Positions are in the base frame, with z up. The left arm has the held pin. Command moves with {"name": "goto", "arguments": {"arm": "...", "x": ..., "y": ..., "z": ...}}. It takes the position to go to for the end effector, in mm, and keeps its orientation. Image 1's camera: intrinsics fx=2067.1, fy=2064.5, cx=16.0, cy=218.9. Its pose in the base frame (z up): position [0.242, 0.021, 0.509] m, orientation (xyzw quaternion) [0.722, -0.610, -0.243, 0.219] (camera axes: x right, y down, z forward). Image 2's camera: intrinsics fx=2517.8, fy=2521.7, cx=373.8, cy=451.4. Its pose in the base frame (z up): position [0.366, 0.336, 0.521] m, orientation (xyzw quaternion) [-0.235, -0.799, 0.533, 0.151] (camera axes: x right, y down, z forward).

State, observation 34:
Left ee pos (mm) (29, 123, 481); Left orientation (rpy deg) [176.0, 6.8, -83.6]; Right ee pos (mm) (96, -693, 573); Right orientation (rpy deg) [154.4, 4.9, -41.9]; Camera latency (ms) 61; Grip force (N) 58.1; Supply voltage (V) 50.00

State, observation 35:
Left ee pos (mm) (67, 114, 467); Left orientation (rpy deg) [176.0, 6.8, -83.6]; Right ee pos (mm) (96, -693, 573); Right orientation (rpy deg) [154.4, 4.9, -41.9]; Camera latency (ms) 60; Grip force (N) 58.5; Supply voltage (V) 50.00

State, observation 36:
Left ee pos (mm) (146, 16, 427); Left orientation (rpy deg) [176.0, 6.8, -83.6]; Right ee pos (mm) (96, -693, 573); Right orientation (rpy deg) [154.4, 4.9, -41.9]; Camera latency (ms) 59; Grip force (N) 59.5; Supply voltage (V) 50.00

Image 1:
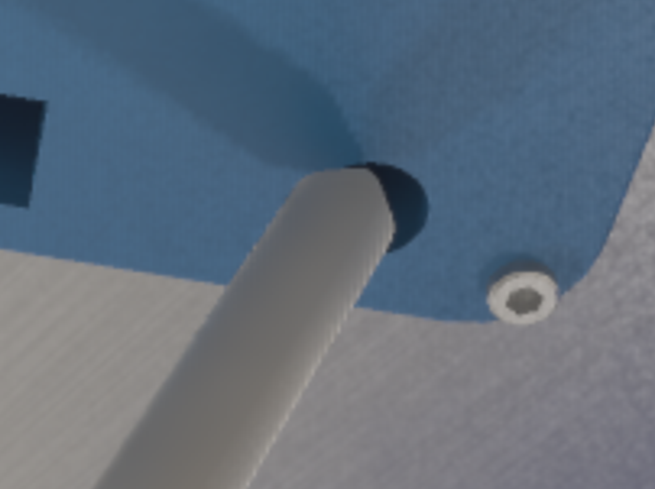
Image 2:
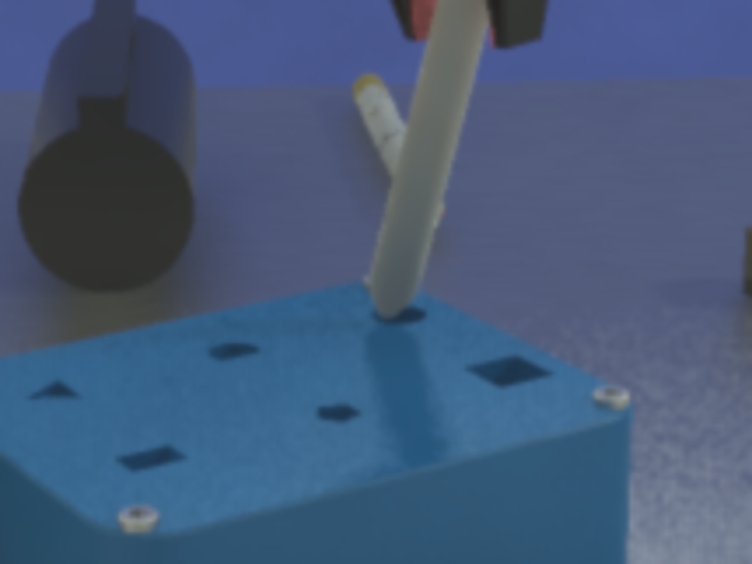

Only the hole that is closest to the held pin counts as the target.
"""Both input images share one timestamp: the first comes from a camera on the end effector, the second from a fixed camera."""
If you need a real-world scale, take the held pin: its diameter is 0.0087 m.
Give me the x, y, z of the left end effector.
(146, 16, 427)
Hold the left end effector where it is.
{"name": "goto", "arguments": {"arm": "left", "x": 146, "y": 16, "z": 427}}
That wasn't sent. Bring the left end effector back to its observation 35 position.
{"name": "goto", "arguments": {"arm": "left", "x": 67, "y": 114, "z": 467}}
